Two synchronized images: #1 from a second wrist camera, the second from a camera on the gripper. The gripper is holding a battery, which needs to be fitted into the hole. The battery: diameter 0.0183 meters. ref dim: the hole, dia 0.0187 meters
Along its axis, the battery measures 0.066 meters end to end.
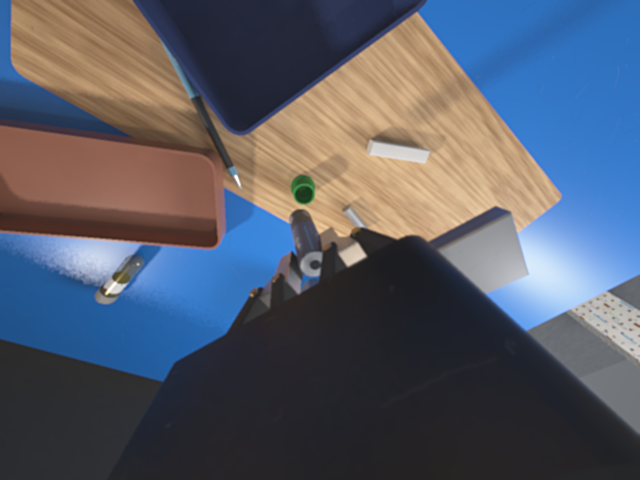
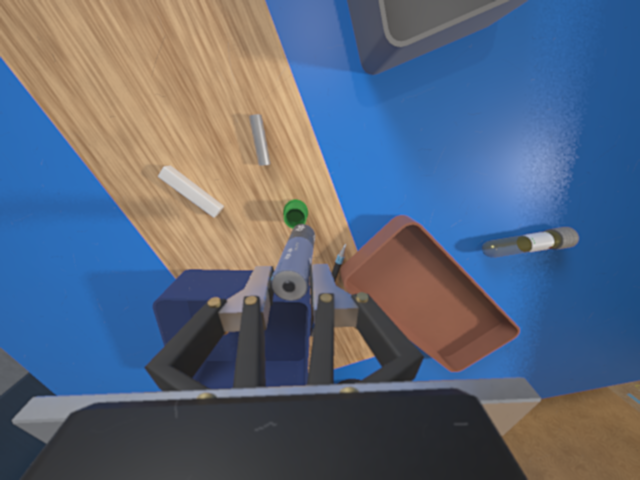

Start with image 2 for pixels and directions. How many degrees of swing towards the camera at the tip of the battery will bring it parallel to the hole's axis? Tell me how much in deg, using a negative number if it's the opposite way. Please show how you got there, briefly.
Tip at (303, 235)
50 mm back along its center line: (293, 269)
If it were straight, that would be at (303, 269)
The difference has a component of 1.1 px away from the camera
At about 1.61 px/mm, that's 1.1 / 1.61 = 0.7 mm
Its rear end leans asin(0.7 / 50) = 1° that way, so its tip points towards the camera
=> -1
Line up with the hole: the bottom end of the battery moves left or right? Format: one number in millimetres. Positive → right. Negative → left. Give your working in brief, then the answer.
Tip at (303, 235), hole at (295, 218)
Gap along the axis ≈ 44.5 mm
Pushed straight in, it lands at (302, 218)
Its miss has a component of 7.8 px right
Scale that way ≈ 1.08 px/mm
Offset = 7.8 / 1.08 = 7.2 mm
=> -7.2
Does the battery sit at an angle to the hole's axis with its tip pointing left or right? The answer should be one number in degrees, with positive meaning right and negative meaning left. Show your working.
Tip at (303, 235)
50 mm back along its center line: (293, 269)
If it were straight, that would be at (303, 269)
The difference has a component of 9.8 px left
At about 1.85 px/mm, that's 9.8 / 1.85 = 5.3 mm
Its rear end leans asin(5.3 / 50) = 6° that way, so its tip points right
=> 6
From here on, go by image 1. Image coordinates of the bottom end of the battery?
(300, 219)
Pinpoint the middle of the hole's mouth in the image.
(304, 194)
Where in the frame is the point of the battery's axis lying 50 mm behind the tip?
(310, 250)
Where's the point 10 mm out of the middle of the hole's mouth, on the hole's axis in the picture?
(304, 198)
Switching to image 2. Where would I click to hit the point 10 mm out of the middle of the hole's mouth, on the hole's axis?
(294, 221)
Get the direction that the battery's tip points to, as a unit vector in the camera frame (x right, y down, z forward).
[0.08, -0.41, 0.91]
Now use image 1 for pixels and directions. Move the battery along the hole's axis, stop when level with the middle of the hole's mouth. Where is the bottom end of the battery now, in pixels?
(298, 198)
